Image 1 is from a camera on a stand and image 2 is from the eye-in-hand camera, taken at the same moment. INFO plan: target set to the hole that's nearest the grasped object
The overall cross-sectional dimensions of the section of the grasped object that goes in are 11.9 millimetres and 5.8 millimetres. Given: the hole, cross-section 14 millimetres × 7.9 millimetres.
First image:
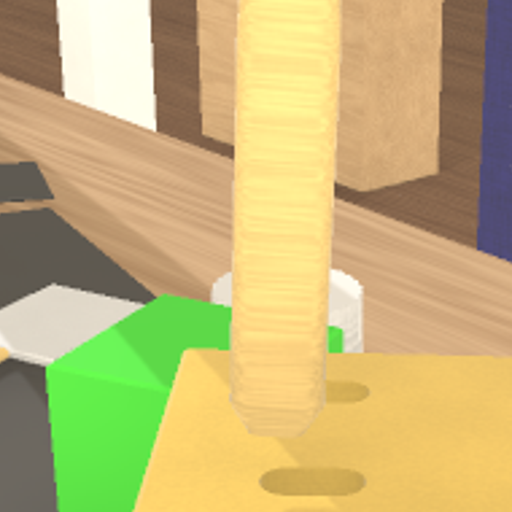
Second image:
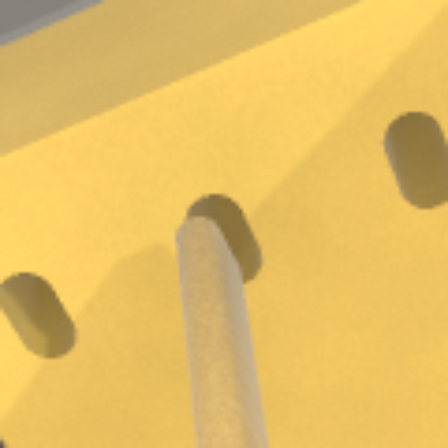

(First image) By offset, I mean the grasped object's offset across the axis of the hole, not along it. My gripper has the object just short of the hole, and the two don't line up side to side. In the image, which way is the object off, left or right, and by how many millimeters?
Left, 4.6 mm

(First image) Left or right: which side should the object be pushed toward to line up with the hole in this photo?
right

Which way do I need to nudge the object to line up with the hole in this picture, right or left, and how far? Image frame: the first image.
Right, 4.6 mm

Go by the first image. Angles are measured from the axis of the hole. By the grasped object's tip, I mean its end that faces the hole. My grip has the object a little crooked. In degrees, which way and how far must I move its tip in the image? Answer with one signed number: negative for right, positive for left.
-3°

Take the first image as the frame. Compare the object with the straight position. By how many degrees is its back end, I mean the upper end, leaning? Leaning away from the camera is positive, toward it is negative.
+2°

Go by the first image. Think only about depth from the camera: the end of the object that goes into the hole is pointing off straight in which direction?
Toward the camera
